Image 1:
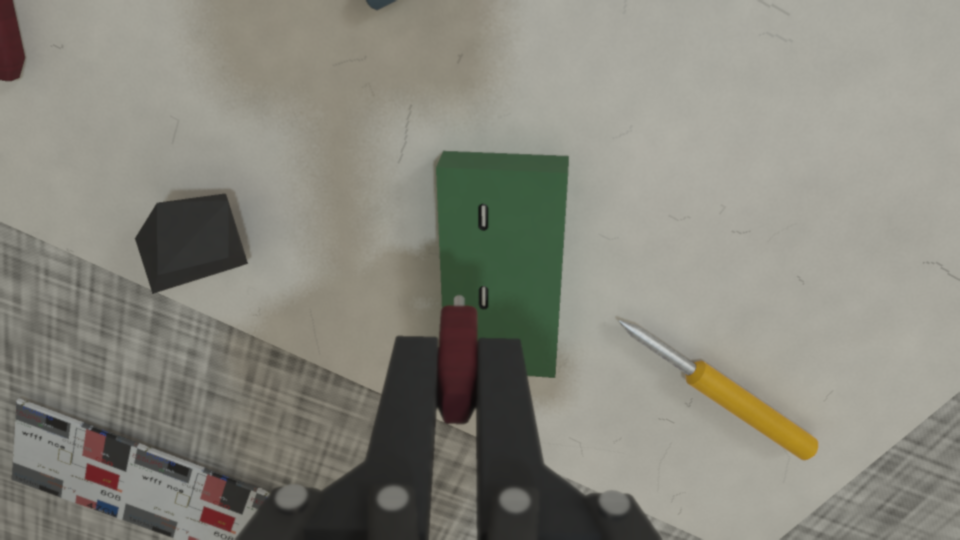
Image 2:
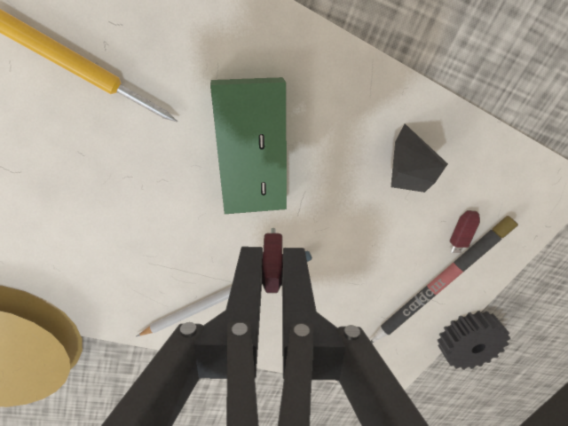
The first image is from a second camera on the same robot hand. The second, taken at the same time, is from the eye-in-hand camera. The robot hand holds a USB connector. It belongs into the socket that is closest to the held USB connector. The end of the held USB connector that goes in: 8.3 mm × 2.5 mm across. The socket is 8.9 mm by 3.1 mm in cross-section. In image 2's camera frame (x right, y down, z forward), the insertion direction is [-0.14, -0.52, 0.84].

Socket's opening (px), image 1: [483, 217]
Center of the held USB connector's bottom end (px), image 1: [459, 309]
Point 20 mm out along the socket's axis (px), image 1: [474, 251]
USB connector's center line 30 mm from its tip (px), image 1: [456, 395]
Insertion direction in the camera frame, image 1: [0.12, -0.52, 0.84]
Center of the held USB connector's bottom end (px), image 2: [273, 234]
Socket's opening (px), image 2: [263, 188]
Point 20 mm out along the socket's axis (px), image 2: [267, 206]
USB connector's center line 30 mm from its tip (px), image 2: [272, 278]
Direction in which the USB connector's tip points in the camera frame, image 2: [-0.01, -0.52, 0.85]
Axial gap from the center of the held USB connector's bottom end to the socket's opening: 46.8 mm
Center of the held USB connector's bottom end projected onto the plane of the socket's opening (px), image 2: [263, 188]
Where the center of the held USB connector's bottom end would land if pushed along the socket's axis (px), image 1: [482, 217]

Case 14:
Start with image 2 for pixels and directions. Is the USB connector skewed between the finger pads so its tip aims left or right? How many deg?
0 deg

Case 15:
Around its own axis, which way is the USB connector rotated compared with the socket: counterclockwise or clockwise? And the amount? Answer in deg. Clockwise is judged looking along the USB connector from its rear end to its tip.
Clockwise, 3 deg

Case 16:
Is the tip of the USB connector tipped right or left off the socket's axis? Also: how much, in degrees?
Right, 7 deg

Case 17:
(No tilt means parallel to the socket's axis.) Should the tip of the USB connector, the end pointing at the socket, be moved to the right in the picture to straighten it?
No
